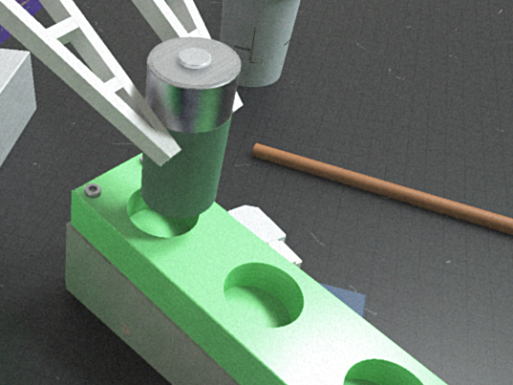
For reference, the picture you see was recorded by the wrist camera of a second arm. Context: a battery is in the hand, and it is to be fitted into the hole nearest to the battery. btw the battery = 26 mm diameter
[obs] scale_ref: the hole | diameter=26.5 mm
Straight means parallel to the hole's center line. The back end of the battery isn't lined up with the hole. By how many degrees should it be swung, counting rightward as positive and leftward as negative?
+4°

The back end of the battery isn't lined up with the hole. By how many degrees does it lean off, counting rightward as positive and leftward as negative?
-4°

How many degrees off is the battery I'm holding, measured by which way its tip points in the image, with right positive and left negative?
4°

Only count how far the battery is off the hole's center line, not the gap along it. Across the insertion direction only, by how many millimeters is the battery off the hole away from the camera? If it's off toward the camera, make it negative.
-1.3 mm

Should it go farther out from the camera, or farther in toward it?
Farther out from the camera, 1.3 mm.

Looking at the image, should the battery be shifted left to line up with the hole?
Yes
